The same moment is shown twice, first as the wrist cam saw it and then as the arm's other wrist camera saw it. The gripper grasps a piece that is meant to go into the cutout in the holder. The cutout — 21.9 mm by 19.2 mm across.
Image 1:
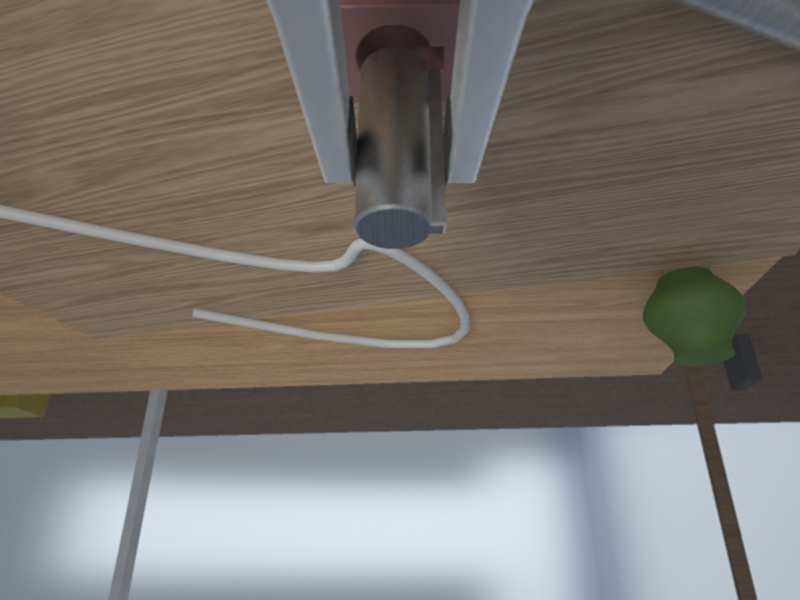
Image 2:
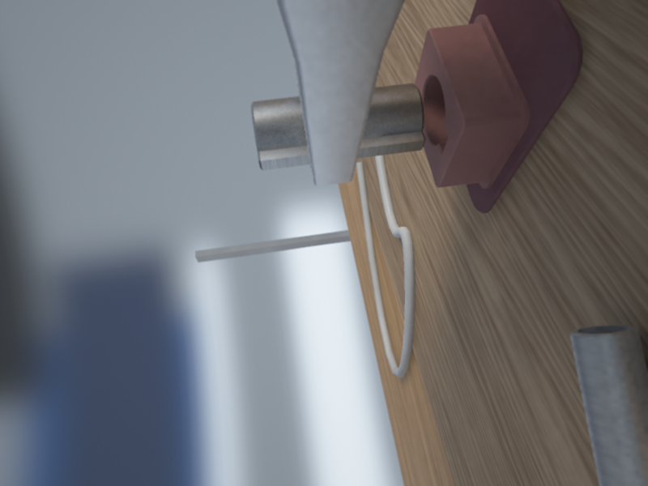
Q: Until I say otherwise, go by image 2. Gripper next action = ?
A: It's lined up and straight, so slide it straight in.
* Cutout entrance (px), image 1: (394, 59)
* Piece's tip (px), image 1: (394, 74)
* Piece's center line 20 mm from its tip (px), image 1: (394, 137)
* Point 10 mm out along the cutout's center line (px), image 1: (394, 88)
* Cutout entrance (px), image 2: (432, 111)
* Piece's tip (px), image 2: (415, 113)
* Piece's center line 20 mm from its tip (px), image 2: (345, 122)
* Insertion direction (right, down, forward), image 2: [0.99, -0.14, 0.07]
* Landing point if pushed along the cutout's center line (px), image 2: (432, 111)
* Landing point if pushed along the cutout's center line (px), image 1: (394, 59)
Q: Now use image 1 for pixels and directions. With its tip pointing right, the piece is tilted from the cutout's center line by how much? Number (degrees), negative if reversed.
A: 0
